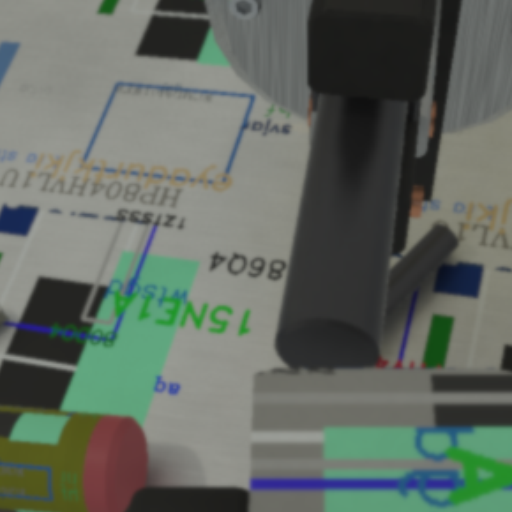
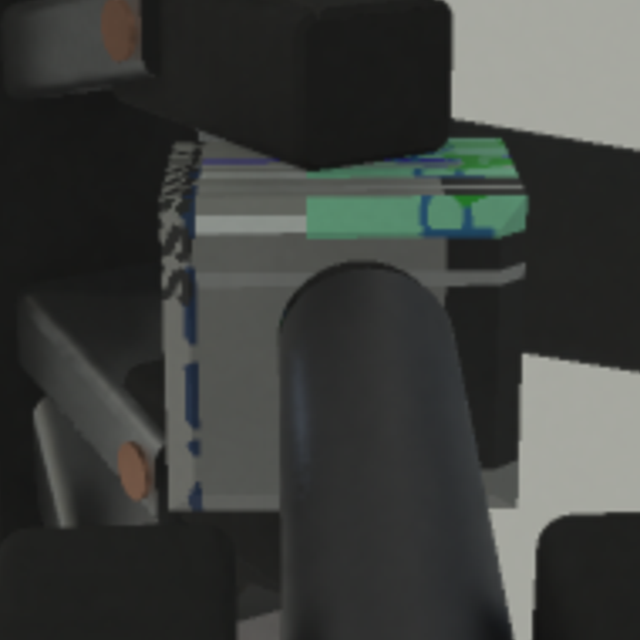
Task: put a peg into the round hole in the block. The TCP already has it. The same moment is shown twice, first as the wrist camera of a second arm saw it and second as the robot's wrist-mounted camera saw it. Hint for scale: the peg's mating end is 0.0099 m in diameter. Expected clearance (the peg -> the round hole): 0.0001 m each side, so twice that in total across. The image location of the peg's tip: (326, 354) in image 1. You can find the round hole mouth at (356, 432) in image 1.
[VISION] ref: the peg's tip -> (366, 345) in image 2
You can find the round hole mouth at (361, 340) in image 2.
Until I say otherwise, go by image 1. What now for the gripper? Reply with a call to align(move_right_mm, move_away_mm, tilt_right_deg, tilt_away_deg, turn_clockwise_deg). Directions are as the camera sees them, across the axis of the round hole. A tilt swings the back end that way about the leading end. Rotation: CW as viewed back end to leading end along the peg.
align(2.6, 0.1, -8, -1, 0)
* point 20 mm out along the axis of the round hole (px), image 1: (350, 256)
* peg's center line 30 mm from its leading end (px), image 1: (358, 131)
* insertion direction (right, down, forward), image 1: [0.00, 0.83, -0.56]
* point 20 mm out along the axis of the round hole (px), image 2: (373, 466)
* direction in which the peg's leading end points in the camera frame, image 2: [0.01, -0.43, 0.90]
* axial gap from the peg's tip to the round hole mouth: 8 mm
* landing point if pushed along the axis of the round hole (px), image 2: (361, 300)
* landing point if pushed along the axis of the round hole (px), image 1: (327, 432)
